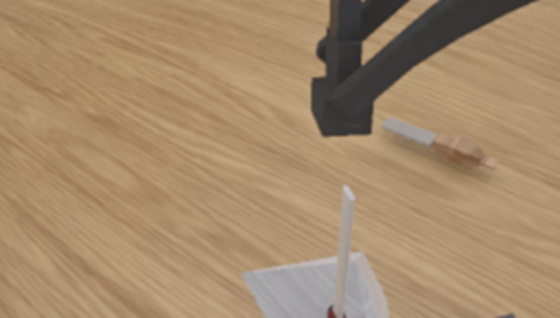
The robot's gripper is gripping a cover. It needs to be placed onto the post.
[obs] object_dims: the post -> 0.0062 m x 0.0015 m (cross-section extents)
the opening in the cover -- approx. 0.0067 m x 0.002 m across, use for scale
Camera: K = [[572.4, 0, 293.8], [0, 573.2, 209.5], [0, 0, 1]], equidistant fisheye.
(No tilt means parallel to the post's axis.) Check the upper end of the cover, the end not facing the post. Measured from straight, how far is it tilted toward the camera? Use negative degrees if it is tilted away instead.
-11°
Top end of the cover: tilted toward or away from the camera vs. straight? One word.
away
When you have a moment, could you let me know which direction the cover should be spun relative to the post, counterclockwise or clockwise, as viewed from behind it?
Counterclockwise
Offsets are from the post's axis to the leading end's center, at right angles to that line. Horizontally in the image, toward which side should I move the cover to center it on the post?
The right.
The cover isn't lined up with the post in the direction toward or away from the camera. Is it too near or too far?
Too near
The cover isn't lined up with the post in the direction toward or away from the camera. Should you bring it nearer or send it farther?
Farther
